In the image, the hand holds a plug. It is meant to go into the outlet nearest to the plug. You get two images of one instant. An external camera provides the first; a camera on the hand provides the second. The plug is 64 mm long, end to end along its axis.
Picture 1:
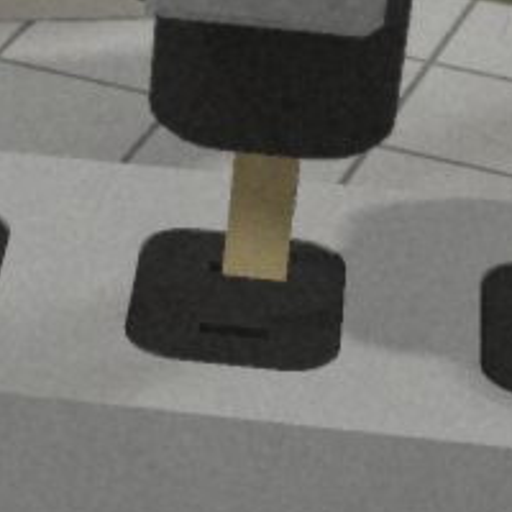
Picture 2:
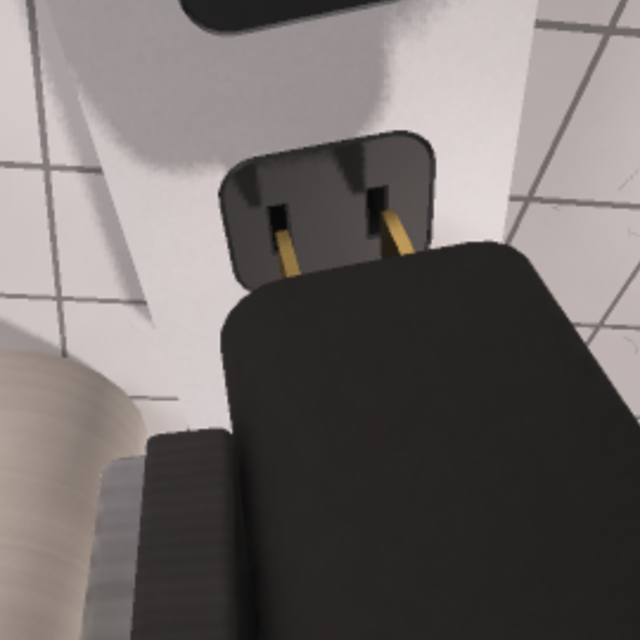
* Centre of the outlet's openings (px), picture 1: [237, 296]
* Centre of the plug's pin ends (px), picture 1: [259, 242]
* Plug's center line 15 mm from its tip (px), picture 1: [273, 114]
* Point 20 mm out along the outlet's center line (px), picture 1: [255, 122]
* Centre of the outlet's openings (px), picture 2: [328, 221]
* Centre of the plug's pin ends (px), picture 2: [334, 240]
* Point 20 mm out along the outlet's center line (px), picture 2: [353, 322]
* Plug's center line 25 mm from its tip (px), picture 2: [387, 386]
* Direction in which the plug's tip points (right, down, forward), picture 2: [-0.09, -0.73, 0.68]
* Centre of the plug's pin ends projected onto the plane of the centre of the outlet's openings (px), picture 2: [327, 211]
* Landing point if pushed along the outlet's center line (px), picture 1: [253, 298]
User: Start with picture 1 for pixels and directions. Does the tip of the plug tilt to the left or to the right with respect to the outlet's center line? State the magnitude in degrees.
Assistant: 0°
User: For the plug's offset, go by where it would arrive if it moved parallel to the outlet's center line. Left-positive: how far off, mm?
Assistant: -1.6 mm
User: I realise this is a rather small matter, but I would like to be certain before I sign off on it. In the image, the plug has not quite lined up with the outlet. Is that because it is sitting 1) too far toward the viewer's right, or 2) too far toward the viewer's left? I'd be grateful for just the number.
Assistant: 1
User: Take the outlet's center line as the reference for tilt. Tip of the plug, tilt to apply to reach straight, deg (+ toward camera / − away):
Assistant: 4°
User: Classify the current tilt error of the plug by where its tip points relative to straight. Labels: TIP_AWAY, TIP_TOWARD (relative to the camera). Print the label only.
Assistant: TIP_AWAY
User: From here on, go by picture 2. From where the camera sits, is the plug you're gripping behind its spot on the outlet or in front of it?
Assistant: In front
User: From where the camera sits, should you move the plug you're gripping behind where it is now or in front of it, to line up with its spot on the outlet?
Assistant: Behind
